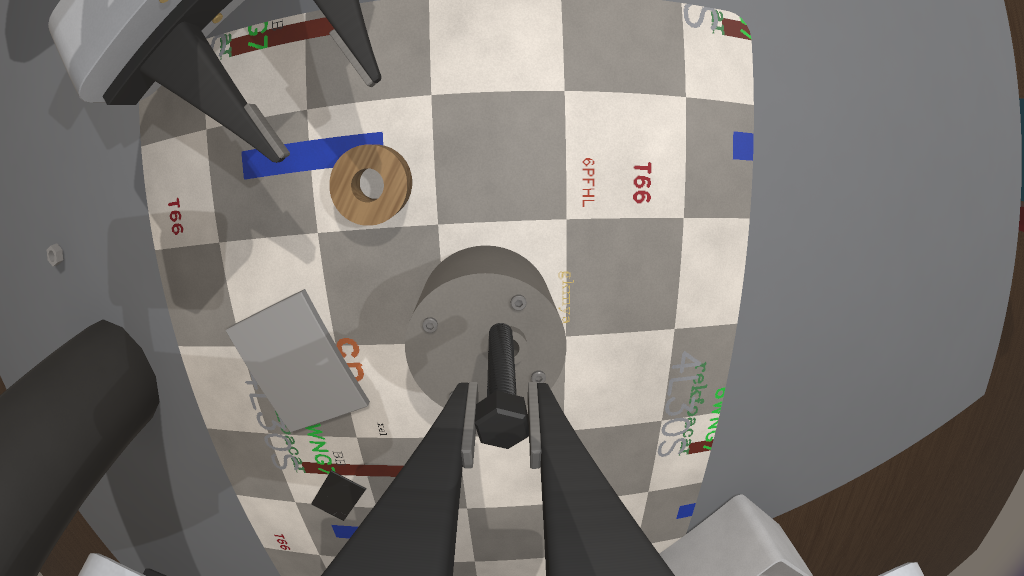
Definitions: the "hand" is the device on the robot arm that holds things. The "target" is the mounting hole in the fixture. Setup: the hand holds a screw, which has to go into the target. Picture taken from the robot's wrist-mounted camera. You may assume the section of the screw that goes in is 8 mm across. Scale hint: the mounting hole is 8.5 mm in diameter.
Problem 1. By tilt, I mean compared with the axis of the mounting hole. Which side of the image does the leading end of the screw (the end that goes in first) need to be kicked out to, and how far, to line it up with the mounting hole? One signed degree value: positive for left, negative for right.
2°
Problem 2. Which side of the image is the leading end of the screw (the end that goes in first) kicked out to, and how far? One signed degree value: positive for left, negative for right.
-2°
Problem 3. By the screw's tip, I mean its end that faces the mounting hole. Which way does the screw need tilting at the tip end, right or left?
Left
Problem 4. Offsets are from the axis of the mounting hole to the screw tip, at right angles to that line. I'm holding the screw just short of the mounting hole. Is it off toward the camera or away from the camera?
It's off toward the camera.
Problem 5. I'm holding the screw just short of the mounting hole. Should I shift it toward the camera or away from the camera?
I should shift it away from the camera.
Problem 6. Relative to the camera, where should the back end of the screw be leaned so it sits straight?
Toward the camera
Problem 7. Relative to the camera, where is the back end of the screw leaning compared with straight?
Away from the camera
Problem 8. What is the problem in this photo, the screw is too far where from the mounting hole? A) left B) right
A
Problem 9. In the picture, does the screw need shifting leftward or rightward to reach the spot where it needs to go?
It needs shifting rightward.
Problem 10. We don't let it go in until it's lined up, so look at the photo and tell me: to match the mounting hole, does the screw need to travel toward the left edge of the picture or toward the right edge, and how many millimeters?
Toward the right edge, 2 mm
